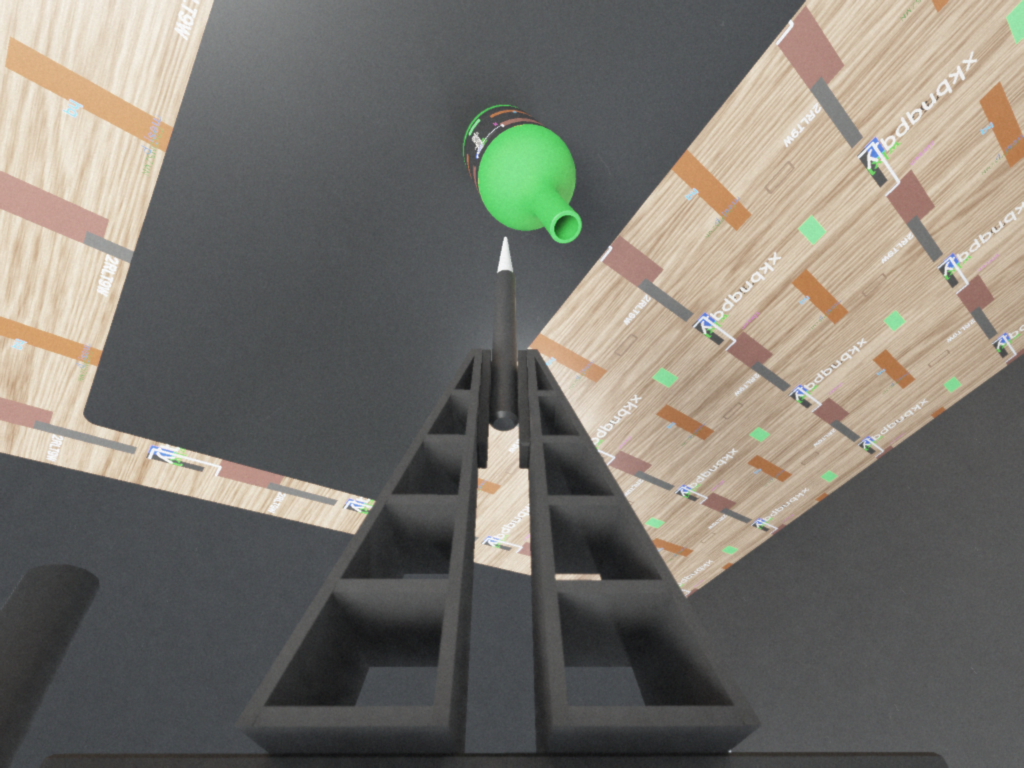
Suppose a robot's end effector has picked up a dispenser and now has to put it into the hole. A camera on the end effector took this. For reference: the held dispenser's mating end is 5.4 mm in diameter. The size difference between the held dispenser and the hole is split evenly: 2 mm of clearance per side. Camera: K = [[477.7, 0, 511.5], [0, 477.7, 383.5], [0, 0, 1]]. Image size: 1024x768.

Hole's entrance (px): (566, 227)
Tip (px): (505, 238)
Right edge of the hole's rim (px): (578, 226)
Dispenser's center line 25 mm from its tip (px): (505, 270)
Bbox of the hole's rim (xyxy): [553, 214, 578, 239]
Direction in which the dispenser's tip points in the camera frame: [-0.01, -0.66, 0.76]
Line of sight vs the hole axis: 26.1°

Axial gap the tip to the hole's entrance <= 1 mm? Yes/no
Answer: Yes
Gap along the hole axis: 0 mm
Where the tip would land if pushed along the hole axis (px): (505, 238)

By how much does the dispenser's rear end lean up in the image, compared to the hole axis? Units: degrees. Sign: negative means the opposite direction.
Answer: -3.2

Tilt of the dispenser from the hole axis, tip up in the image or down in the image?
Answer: Up

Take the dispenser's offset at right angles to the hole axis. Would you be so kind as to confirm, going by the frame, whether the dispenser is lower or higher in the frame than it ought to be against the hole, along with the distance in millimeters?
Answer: Lower, 2 mm

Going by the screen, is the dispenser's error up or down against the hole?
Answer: The error is down on the screen.
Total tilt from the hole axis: 11.4°
